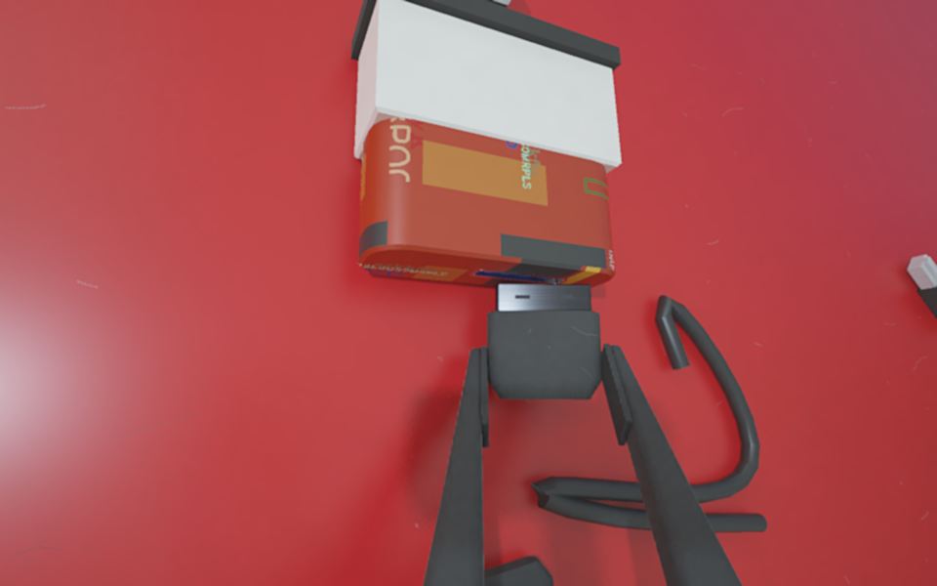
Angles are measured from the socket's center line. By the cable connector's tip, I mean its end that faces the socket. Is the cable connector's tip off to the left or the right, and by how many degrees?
The right, 2°
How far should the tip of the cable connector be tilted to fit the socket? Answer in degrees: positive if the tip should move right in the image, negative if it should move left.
-2°
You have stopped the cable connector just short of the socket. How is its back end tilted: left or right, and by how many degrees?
Left, 2°
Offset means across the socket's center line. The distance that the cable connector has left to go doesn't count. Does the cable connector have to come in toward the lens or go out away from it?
in
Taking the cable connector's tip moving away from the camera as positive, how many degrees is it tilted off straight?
-4°
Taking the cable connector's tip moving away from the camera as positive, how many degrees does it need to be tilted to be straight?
4°
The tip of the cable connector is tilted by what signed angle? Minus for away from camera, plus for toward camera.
+4°
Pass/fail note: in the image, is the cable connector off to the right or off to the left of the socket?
Off to the right
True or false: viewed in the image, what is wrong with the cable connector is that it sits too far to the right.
True
